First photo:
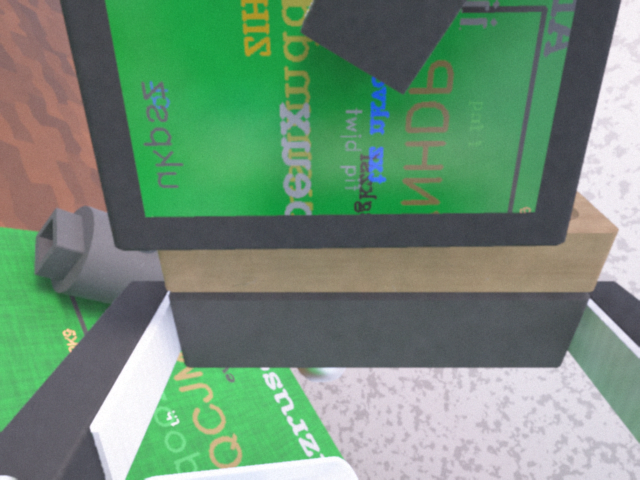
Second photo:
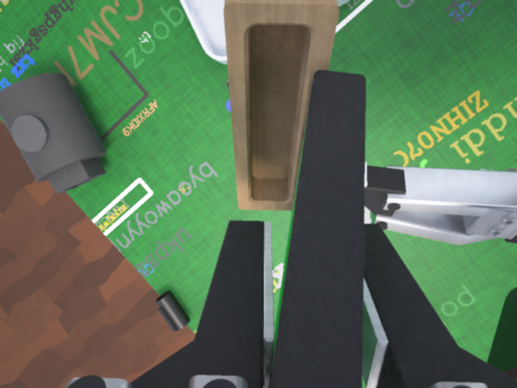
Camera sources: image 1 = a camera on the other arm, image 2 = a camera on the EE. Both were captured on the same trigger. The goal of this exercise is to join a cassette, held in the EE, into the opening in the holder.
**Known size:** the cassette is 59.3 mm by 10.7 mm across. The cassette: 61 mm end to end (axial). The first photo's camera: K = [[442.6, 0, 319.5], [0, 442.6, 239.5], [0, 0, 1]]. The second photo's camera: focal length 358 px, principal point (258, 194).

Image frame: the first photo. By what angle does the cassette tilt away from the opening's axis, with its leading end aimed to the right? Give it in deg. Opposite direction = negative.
2
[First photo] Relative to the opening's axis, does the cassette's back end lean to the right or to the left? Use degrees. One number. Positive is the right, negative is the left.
-2
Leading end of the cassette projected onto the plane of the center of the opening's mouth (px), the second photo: (319, 158)
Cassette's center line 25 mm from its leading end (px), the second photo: (311, 244)
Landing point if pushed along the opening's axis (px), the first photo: (337, 241)
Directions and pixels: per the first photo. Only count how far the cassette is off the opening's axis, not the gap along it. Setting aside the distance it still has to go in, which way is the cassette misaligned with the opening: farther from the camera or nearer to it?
Nearer
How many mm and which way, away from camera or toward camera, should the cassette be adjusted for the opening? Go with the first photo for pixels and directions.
13.5 mm away from the camera.
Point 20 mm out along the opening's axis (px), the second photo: (273, 204)
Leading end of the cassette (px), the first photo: (337, 234)
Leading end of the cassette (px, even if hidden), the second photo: (319, 161)
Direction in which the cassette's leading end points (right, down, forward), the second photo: [0.17, -0.82, 0.55]
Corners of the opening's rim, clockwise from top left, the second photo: (247, 26), (312, 27), (288, 203), (251, 202)
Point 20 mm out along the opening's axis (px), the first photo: (388, 74)
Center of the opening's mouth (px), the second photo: (273, 139)
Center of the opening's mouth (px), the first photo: (378, 199)
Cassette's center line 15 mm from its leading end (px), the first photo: (338, 125)
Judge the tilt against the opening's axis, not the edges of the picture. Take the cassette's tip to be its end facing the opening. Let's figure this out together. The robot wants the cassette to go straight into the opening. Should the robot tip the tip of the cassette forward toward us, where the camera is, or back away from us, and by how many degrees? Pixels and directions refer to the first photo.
Back away from us, 8 degrees.
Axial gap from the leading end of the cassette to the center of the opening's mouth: 1.2 mm
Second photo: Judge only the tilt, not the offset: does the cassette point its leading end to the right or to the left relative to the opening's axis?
Right
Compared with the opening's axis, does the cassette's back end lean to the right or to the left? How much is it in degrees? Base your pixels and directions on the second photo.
9° left
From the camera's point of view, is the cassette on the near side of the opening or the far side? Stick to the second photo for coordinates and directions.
The far side.
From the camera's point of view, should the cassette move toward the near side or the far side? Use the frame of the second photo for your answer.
Toward the near side.
